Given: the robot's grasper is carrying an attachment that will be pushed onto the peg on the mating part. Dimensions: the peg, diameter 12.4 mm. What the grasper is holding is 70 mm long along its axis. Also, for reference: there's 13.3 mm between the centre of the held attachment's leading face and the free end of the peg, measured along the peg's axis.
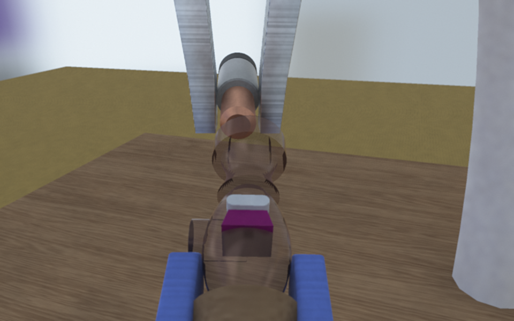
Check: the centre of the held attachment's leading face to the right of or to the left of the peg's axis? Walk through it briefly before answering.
Leading end at x=249, y=144, peg at x=238, y=125
Gap along the axis ≈ 13.3 mm
Pushed straight on, it lands at x=248, y=125
Its miss has a component of 10.7 px right
Scale that way ≈ 2.98 px/mm
Offset = 10.7 / 2.98 = 3.6 mm
Answer: Right
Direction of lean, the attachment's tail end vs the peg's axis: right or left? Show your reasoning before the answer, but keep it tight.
Leading end at x=249, y=144
50 mm back along its center line: x=246, y=287
If it were straight, that would be at x=256, y=261
The difference has a component of 10.8 px left
At about 4.76 px/mm, that's 10.8 / 4.76 = 2.3 mm
Its tail end leans asin(2.3 / 50) = 3° that way, so its leading end points right
Answer: Left
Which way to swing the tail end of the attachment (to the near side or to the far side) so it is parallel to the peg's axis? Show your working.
If it were straight, the attachment would be seen about 29° from end-on
It's seen about 38° from end-on
Its tail end leans 38 - 29 = 9° to the far side, so its leading end points to the near side
Answer: Near side
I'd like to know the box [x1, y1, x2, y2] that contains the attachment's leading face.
[214, 114, 285, 170]
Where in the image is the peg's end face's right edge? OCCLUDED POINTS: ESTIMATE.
x=250, y=125
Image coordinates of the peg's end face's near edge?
x=237, y=114
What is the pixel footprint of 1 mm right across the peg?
3.0
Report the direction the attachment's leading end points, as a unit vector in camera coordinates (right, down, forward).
[0.00, -0.65, 0.76]
